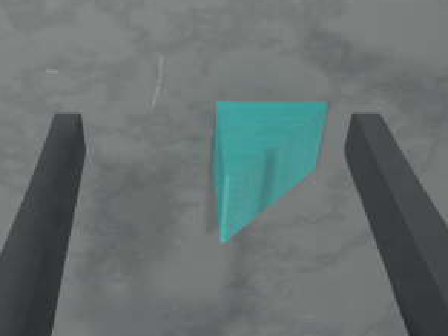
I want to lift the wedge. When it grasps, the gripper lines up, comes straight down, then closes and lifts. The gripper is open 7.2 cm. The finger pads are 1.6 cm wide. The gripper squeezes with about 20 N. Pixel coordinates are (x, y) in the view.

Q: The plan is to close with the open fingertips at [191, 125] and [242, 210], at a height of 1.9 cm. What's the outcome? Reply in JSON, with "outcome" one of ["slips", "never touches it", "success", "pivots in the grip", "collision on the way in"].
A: {"outcome": "slips"}
